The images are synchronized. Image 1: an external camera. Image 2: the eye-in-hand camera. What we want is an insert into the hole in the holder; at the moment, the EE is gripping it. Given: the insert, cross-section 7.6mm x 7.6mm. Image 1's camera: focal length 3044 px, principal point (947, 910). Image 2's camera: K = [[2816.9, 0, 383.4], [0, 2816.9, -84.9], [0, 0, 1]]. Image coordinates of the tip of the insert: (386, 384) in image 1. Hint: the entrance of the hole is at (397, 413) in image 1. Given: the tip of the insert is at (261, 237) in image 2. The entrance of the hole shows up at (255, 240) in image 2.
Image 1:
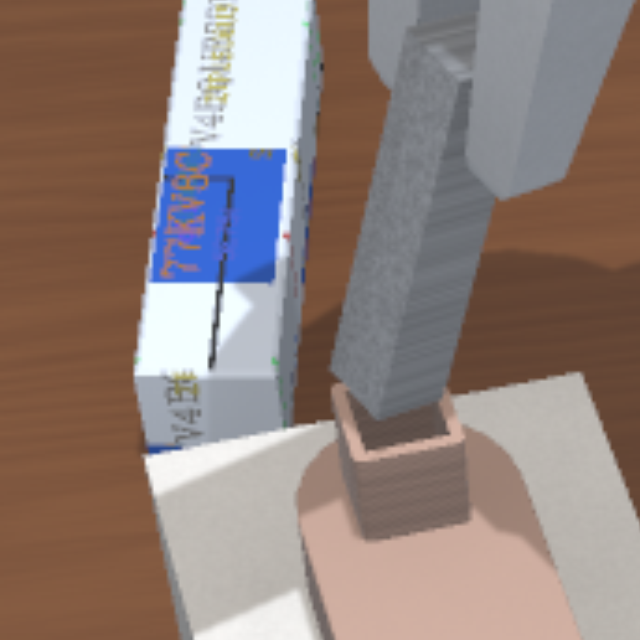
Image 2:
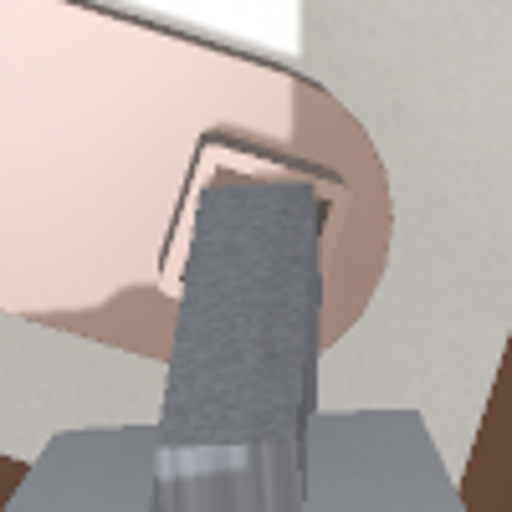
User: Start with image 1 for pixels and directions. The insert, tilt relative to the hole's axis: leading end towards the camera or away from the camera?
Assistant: towards
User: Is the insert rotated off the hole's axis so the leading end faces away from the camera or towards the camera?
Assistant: towards
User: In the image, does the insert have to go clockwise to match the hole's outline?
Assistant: Yes.
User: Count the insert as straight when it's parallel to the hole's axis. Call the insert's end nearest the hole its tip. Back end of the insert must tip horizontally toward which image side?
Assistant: Left
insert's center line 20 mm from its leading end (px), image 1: (426, 218)
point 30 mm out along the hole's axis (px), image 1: (371, 169)
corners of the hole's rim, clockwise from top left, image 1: (344, 391), (429, 375), (450, 434), (364, 451)
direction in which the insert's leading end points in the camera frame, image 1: [-0.31, 0.62, 0.72]
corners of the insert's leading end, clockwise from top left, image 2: (199, 187), (314, 180), (322, 287), (208, 294)
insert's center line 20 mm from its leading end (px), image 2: (247, 362)
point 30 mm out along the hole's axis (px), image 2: (277, 309)
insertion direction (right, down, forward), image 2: [-0.09, -0.02, 1.00]
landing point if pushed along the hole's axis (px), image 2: (258, 229)
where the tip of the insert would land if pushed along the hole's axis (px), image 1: (389, 414)
